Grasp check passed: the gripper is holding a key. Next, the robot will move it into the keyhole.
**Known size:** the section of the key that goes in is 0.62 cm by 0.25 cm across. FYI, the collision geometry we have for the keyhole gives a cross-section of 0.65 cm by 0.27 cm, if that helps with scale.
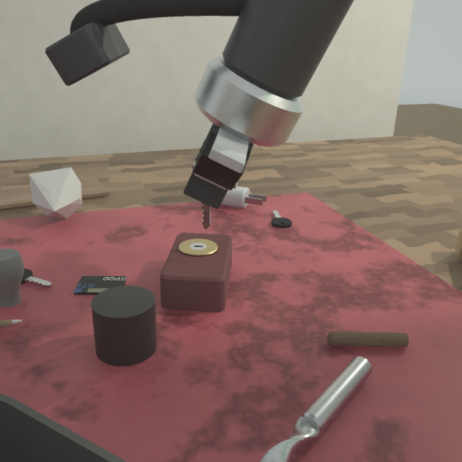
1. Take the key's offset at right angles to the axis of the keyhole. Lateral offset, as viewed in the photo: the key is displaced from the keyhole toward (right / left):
Right
